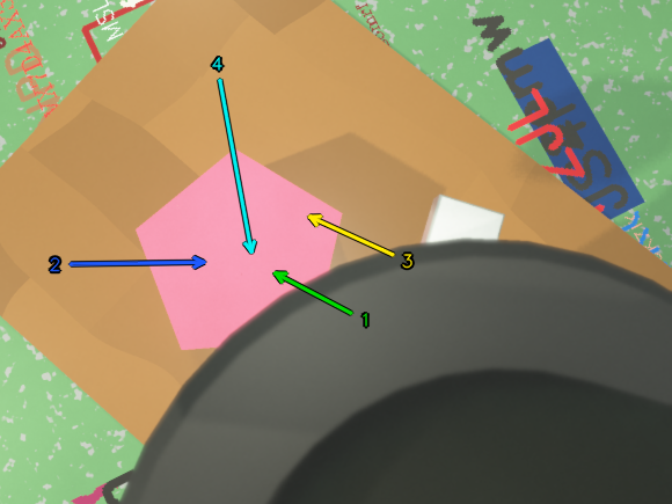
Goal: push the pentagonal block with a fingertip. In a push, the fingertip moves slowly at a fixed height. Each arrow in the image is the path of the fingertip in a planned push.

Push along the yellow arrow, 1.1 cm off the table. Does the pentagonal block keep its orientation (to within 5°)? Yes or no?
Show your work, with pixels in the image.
The push goes from (392, 254) to (310, 216).
In the image, it goes mostly left.
The center of mass is at (246, 258).
The push's line passes above the center of mass.
Pushing left, above the center of mass, turns it counterclockwise.
Answer: No
